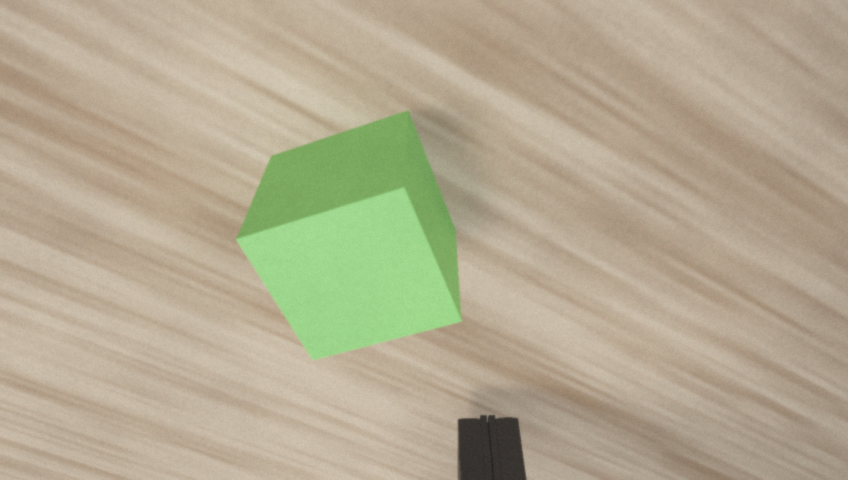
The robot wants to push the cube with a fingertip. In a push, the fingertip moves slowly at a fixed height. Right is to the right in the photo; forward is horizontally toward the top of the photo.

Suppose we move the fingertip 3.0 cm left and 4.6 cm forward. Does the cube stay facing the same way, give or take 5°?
No.

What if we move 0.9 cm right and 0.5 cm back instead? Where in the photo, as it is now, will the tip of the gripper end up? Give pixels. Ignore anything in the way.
(526, 457)
